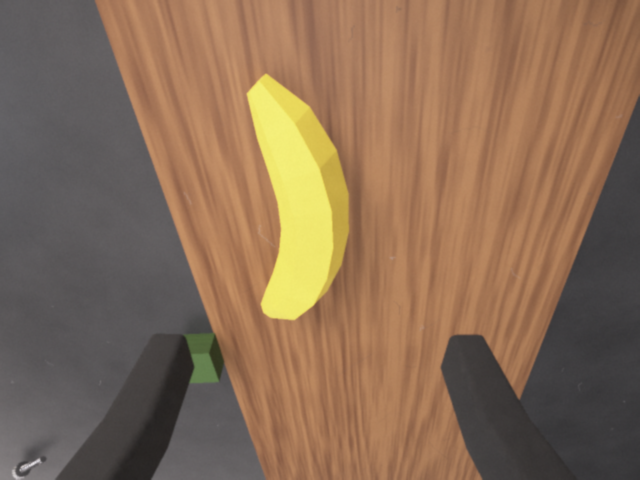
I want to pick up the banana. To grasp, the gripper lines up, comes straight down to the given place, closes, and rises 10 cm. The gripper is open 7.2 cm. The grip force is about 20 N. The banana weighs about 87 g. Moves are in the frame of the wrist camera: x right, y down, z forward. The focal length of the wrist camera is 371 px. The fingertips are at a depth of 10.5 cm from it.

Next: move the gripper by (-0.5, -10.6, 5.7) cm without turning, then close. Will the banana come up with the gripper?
No.

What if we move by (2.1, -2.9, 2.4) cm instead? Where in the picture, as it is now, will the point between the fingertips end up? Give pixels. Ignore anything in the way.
(379, 248)

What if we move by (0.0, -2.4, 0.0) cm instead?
(317, 267)

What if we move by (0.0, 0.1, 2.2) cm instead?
(318, 337)

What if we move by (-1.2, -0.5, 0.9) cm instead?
(279, 328)
